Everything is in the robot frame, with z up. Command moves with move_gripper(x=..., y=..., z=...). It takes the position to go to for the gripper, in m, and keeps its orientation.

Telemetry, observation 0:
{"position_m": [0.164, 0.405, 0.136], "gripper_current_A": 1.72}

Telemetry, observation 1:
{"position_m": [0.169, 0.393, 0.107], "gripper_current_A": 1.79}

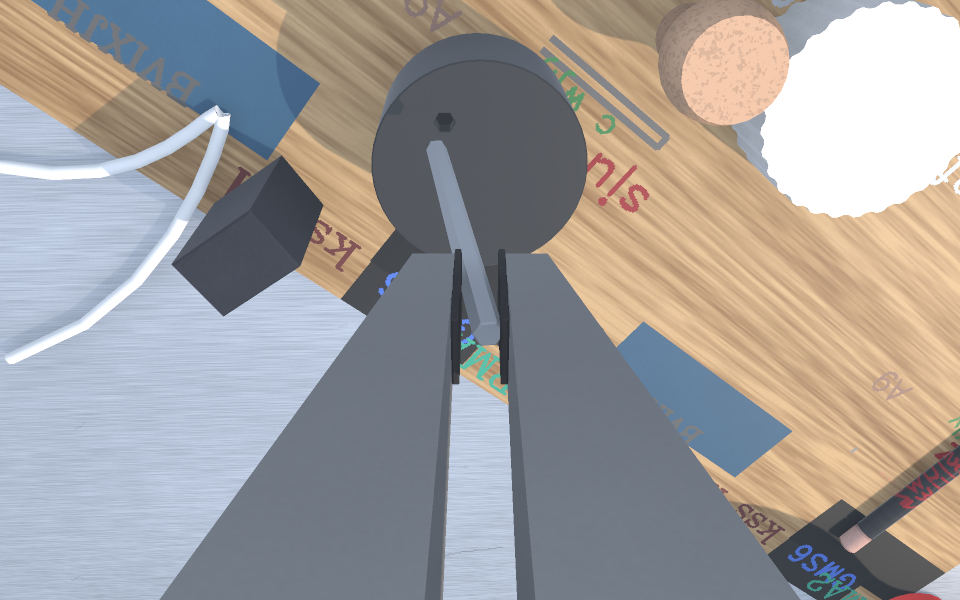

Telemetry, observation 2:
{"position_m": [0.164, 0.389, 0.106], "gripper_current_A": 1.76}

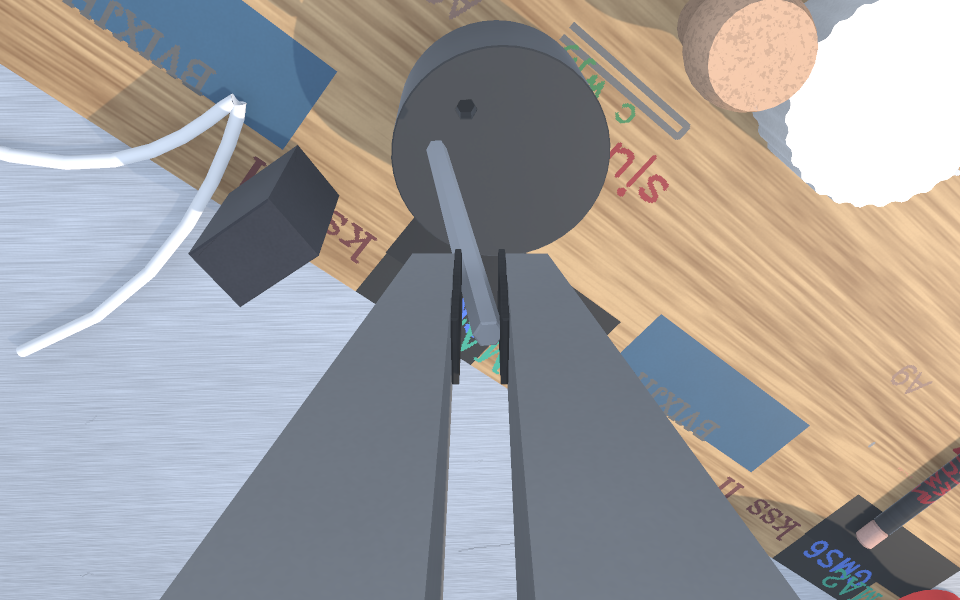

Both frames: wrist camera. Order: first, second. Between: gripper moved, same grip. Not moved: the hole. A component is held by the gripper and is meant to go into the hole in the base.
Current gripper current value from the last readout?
1.76 A
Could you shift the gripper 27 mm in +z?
move_gripper(x=0.164, y=0.389, z=0.133)
